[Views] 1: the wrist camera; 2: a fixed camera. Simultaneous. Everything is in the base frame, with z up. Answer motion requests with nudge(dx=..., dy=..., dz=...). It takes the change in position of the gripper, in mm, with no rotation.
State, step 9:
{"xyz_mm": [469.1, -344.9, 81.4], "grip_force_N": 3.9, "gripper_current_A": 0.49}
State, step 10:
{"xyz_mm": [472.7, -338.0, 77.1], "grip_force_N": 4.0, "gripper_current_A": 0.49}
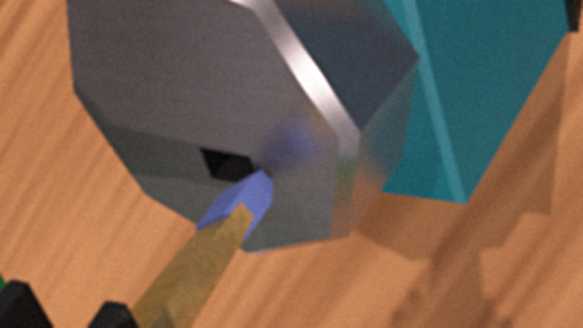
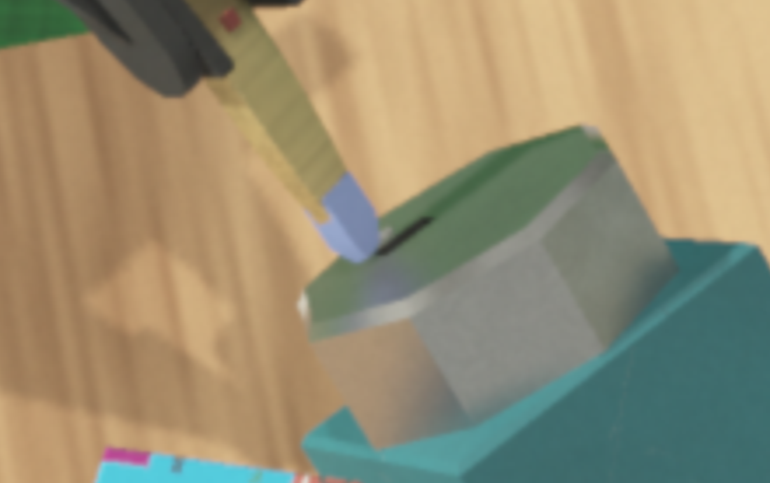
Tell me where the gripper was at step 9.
[469.1, -344.9, 81.4]
